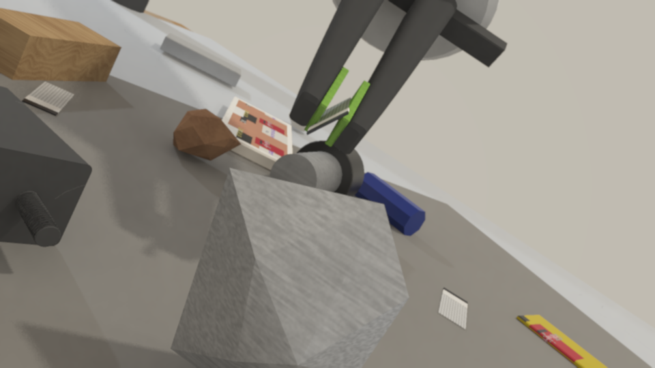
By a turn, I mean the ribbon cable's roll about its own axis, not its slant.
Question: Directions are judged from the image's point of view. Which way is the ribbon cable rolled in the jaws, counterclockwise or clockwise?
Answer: Clockwise
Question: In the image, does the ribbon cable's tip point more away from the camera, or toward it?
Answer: Toward
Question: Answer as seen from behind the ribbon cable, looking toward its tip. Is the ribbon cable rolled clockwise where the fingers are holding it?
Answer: No
